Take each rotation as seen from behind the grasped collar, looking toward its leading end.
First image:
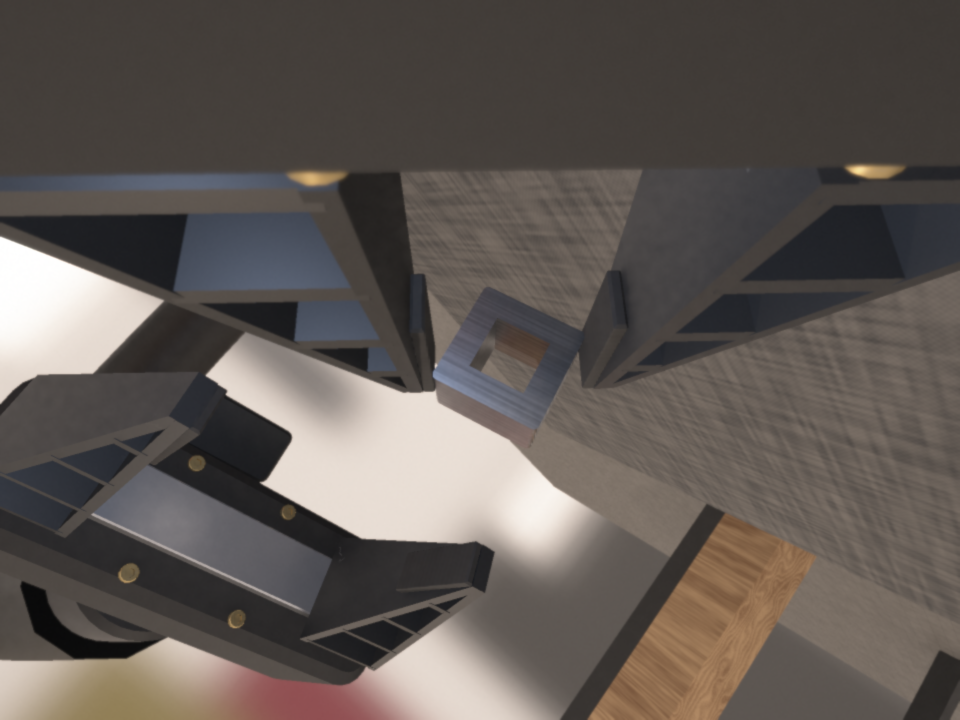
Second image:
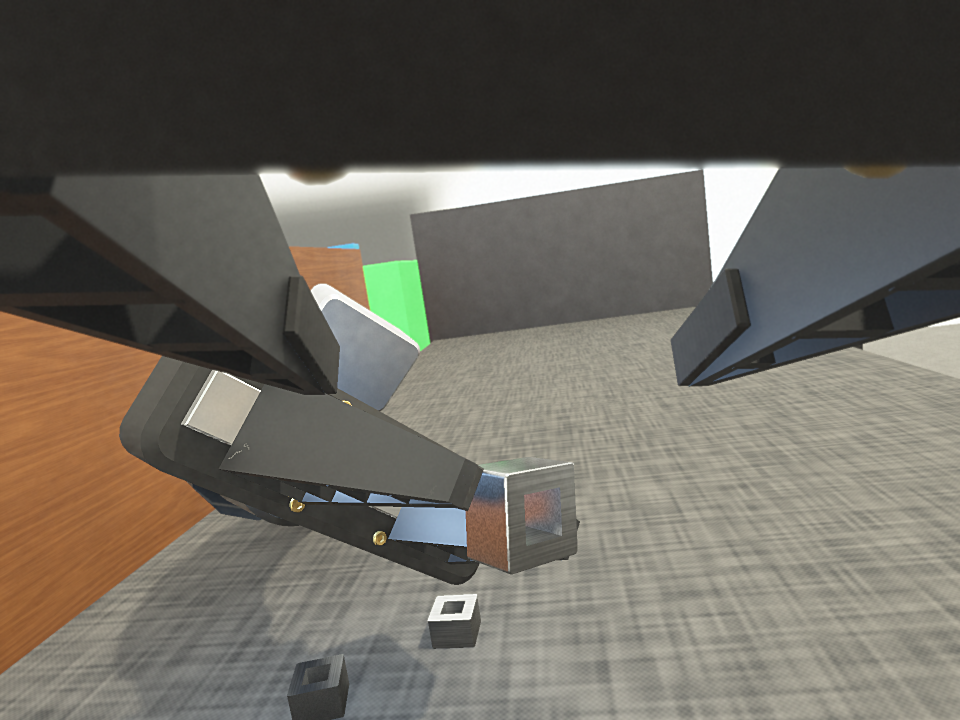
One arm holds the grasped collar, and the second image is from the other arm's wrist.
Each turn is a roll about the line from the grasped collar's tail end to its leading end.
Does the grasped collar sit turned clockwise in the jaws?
Yes

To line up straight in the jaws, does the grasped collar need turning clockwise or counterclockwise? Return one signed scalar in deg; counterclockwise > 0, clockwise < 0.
+30

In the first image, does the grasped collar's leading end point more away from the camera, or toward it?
Away
